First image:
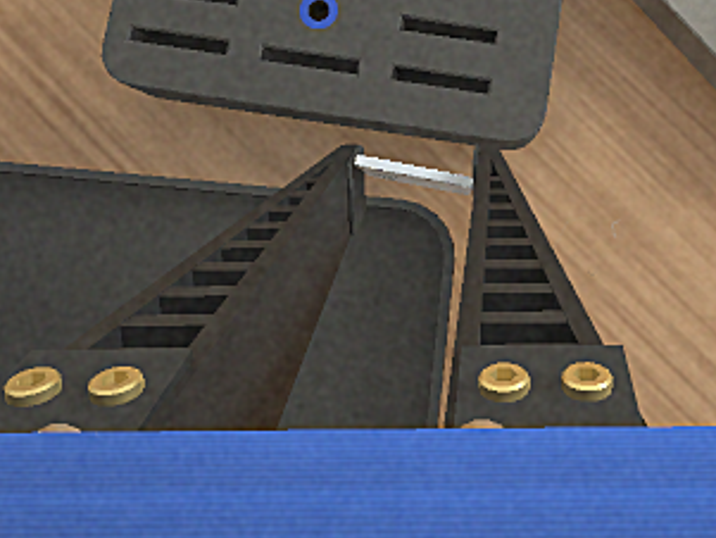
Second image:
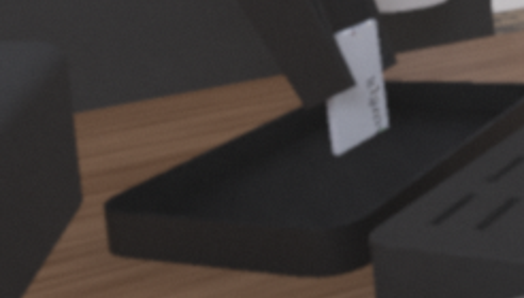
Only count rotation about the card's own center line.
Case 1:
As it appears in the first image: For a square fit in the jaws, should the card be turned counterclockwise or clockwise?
Counterclockwise
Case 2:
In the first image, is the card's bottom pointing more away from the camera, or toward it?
Away
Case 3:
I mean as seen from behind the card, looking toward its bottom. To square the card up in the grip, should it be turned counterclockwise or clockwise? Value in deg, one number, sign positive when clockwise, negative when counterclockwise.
-11
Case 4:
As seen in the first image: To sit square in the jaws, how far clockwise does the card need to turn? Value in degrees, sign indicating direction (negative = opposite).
-11
